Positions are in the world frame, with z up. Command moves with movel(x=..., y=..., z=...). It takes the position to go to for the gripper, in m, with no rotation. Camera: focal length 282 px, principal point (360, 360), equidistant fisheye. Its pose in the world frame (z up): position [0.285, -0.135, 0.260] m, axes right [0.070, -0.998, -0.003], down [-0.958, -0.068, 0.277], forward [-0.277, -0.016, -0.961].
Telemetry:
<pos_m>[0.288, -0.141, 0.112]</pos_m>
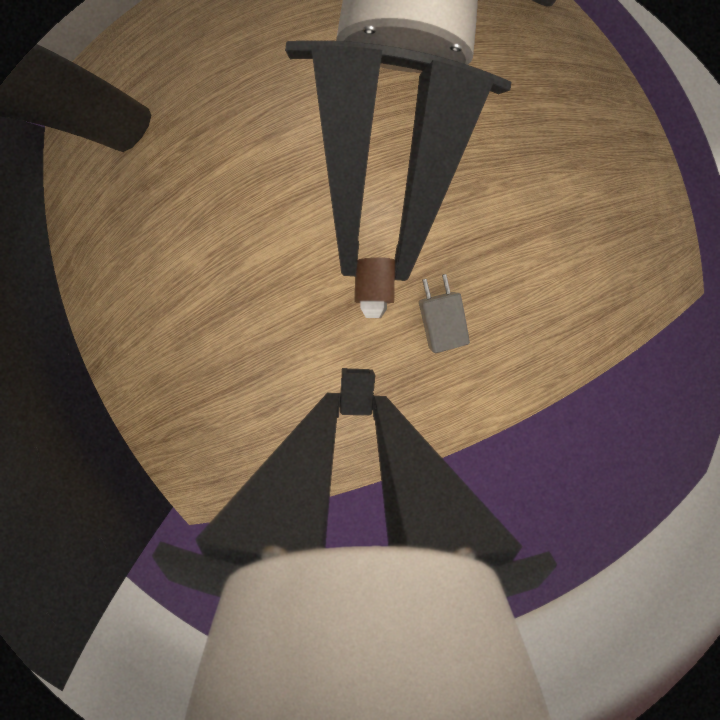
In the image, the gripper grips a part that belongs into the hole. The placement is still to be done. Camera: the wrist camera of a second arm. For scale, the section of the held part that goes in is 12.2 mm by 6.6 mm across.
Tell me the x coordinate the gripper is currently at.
0.288

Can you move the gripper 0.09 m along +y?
movel(x=0.288, y=-0.051, z=0.112)
